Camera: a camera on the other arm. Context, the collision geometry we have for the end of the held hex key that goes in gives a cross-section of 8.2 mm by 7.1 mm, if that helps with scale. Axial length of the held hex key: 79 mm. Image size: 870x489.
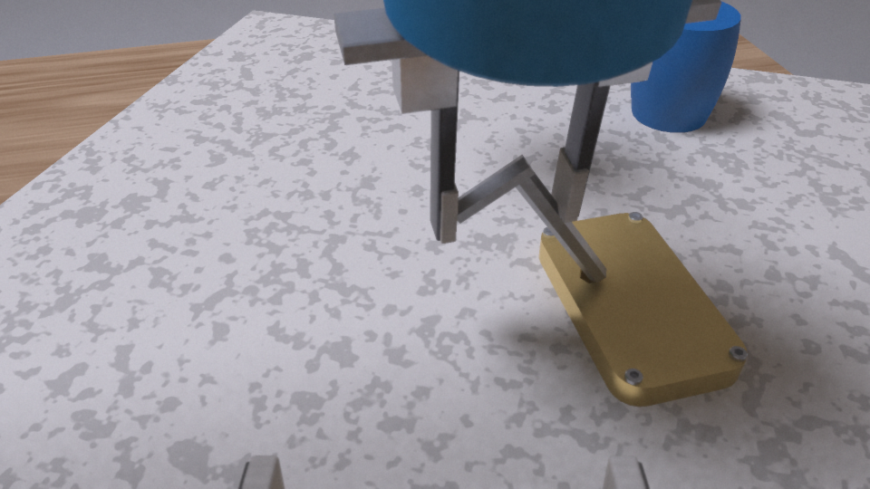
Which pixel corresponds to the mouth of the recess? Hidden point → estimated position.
(590, 275)

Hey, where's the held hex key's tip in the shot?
(598, 274)

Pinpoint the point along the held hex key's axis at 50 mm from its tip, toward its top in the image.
(548, 210)

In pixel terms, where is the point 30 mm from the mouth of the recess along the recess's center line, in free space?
(601, 219)

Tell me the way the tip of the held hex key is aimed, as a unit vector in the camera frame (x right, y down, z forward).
[0.53, 0.49, 0.69]

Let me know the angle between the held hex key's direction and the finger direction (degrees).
33°

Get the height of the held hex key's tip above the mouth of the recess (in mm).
2.1 mm

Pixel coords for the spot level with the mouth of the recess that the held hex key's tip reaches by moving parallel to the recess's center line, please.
(597, 278)

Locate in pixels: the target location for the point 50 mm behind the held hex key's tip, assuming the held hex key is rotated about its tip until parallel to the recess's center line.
(618, 174)

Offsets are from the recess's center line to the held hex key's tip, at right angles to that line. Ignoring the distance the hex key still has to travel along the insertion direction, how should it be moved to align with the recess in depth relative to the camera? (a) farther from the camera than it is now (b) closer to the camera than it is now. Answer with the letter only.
a

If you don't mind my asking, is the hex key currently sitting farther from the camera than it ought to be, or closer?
closer

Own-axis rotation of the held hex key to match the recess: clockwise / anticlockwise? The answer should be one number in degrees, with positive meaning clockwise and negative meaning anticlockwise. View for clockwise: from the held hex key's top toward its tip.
0

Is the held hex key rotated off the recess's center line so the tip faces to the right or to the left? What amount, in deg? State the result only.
Right, 26°

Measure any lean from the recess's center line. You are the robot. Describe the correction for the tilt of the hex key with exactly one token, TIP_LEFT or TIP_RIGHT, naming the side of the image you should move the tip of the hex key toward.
TIP_LEFT

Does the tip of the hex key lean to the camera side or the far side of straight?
It leans to the far side, by 22°.
